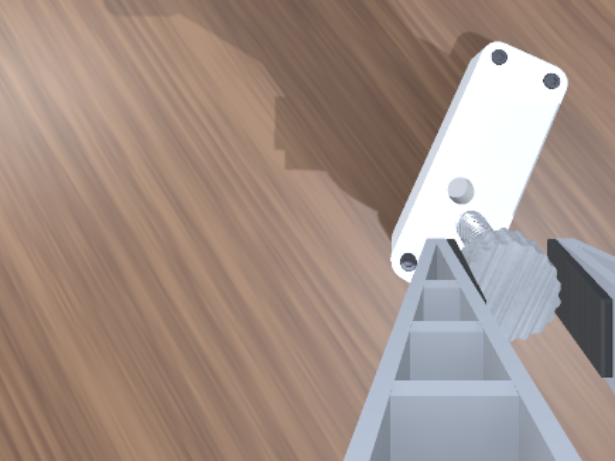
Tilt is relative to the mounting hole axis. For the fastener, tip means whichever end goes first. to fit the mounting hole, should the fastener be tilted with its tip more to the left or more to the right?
right
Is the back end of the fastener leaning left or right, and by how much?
Right, 6°
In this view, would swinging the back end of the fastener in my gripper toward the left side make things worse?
No
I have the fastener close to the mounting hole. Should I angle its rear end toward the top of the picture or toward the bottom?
Top
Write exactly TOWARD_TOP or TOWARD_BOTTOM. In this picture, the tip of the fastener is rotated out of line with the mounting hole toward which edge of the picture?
TOWARD_TOP
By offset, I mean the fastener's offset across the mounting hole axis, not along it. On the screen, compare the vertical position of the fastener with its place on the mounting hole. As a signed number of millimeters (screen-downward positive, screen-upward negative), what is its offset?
+4.1 mm
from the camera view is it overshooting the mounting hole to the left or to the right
to the left
